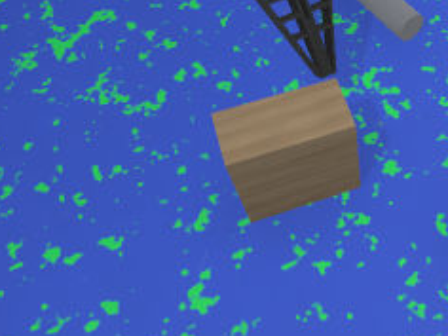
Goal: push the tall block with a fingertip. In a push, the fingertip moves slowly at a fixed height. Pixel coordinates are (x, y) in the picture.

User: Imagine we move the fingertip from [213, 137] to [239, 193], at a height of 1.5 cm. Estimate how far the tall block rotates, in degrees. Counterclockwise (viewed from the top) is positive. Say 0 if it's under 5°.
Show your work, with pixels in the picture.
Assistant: In the picture, it goes mostly down.
The center of mass is at [291, 153]. Projected to the push's height, it's at [295, 168].
The push's line passes left of the center of mass.
Pushing down, left of the center of mass, turns it counterclockwise.
Answer: 27
